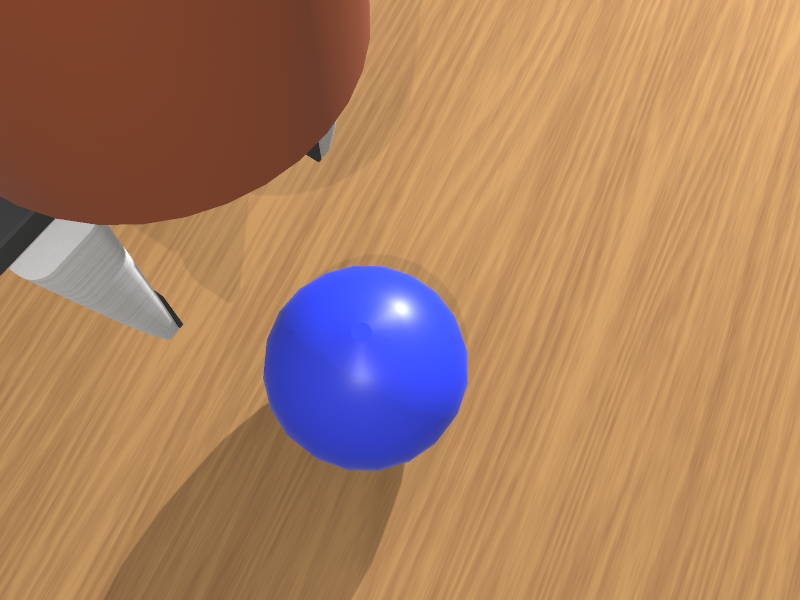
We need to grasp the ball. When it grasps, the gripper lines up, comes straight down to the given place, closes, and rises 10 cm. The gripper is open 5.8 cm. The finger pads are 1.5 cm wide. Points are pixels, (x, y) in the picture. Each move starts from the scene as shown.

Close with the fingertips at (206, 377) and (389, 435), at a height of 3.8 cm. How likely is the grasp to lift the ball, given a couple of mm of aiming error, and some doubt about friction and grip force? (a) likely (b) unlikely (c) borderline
b

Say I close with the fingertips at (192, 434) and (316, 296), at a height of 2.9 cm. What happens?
A finger hits the ball on the way in.
